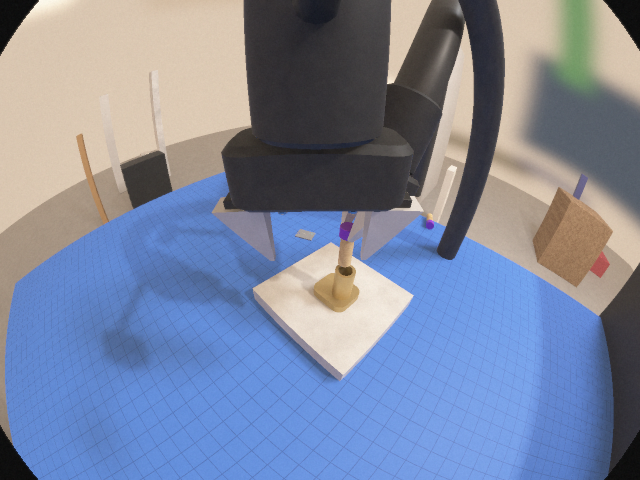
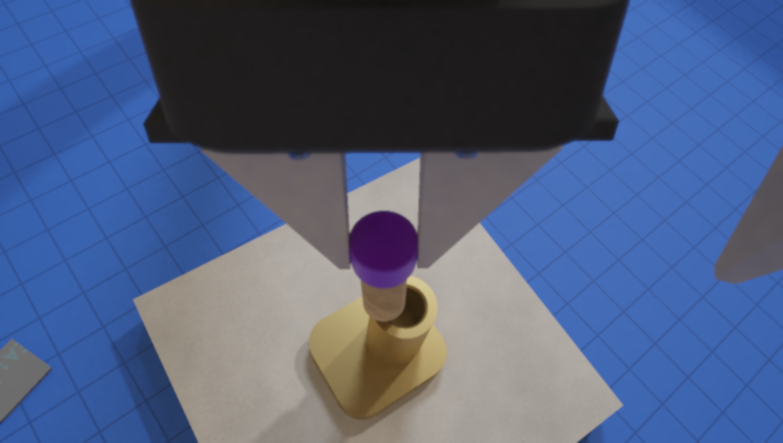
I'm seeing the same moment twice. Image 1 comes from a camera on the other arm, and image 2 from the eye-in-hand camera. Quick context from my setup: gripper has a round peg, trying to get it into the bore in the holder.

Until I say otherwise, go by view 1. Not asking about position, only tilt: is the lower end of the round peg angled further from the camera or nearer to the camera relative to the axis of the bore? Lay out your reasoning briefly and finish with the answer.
Lower end at (344, 263)
30 mm back along its center line: (347, 241)
If it were straight, that would be at (347, 243)
The difference has a component of 1.2 px further from the camera
At about 0.57 px/mm, that's 1.2 / 0.57 = 2.1 mm
Its tail end leans asin(2.1 / 30) = 4° that way, so its lower end points nearer to the camera
So: nearer

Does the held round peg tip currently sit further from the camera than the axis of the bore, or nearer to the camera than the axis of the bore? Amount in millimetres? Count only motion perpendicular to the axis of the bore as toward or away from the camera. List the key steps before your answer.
View 1: lower end at (344, 263), bore at (345, 270)
View 2: lower end at (383, 301), bore at (404, 305)
Let g be the gap along the axis, d the offset away from view 1's camera, and s the offset to the right in view 1
s ≈ -3.1 mm
In view 1 it looks 7.2 mm out along the axis: 0.72 g + 0.69 d + 0.01 s = 7.2
In view 2 it looks -7.4 mm across the axis (right is positive): -0.99 d + 0.11 s = -7.4
Solving: g = 3.2 mm, d = 7.1 mm
So: further, 7.1 mm

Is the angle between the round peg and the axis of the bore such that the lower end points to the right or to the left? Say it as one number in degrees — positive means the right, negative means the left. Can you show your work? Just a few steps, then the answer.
Lower end at (344, 263)
30 mm back along its center line: (347, 241)
If it were straight, that would be at (347, 243)
The difference has a component of 0.9 px to the left
At about 0.94 px/mm, that's 0.9 / 0.94 = 1.0 mm
Its tail end leans asin(1.0 / 30) = 2° that way, so its lower end points to the right
So: 2
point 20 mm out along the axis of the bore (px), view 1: (348, 257)
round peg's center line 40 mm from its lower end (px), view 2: (383, 253)
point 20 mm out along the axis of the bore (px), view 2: (411, 285)
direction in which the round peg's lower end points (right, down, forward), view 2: [-0.01, 0.48, 0.88]
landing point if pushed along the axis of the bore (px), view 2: (383, 304)
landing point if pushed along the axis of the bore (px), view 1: (343, 265)
